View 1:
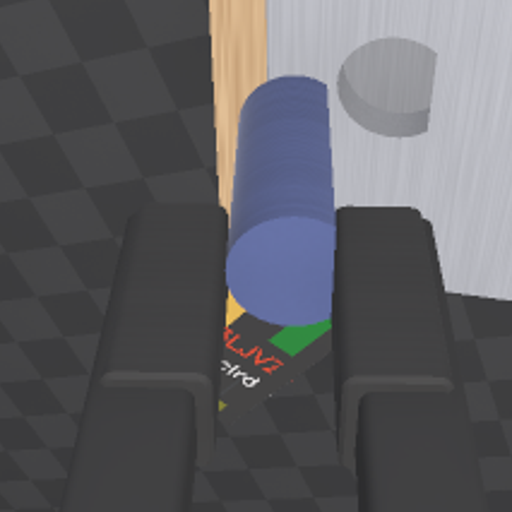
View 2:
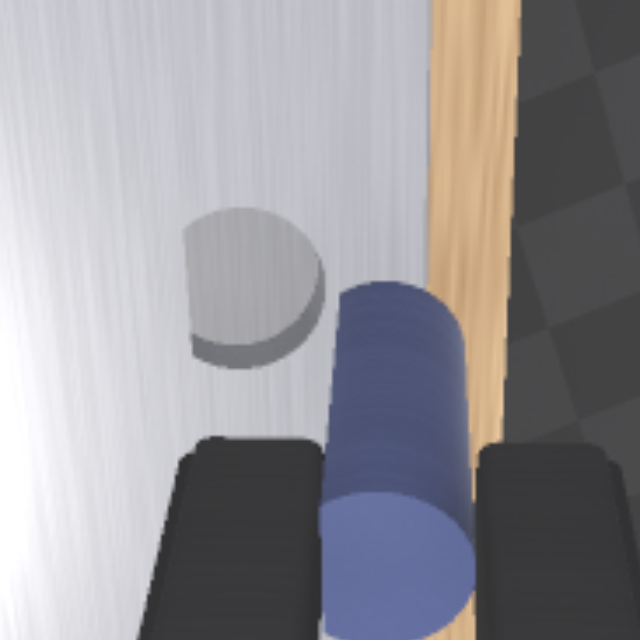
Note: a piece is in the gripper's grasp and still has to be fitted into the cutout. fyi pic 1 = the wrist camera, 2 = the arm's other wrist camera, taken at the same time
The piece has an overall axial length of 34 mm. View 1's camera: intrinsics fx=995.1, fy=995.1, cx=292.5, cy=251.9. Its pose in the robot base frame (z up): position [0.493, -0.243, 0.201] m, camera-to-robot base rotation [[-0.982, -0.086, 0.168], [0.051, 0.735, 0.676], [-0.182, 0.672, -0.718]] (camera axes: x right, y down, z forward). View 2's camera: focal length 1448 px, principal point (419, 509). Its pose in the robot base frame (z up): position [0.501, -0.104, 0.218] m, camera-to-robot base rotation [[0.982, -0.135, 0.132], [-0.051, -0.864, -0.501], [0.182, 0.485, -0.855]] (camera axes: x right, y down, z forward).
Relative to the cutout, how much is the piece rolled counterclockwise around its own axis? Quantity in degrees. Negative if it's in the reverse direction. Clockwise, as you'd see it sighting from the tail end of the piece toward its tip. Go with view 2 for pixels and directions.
0
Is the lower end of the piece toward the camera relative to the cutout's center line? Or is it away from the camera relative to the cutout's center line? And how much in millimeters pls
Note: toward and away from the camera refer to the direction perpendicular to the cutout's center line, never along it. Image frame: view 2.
5.0 mm away
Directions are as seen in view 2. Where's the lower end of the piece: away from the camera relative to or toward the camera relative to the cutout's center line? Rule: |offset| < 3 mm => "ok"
Away
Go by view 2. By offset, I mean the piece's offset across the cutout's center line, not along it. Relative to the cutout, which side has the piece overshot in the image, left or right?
Right
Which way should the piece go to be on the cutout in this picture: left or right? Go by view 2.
left
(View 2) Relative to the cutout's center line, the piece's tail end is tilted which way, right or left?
Left
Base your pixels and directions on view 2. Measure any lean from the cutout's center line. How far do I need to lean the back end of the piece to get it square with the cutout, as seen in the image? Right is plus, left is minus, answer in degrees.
12°
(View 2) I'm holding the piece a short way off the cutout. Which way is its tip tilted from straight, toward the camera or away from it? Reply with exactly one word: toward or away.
toward
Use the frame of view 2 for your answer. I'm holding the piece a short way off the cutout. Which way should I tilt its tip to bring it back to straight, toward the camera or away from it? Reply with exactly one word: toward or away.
away
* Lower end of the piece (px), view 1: (293, 125)
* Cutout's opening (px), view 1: (395, 89)
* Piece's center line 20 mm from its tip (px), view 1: (293, 204)
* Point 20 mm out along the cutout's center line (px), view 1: (379, 170)
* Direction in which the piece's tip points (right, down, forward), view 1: [0.00, -0.59, 0.81]
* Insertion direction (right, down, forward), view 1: [0.18, -0.67, 0.72]
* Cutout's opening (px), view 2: (241, 290)
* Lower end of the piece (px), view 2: (385, 352)
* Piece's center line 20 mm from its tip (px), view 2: (381, 469)
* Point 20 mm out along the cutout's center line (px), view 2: (257, 367)
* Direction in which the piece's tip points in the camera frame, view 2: [0.00, -0.59, 0.81]
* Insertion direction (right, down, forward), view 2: [-0.18, -0.49, 0.86]
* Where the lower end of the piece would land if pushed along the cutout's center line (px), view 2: (364, 299)
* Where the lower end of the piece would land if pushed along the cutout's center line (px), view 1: (311, 70)
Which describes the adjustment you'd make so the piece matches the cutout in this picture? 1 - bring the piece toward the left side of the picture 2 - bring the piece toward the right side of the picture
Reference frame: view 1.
2
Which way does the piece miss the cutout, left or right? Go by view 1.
left
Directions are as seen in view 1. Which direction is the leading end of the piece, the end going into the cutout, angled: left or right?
left
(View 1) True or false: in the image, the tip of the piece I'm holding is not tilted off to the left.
False
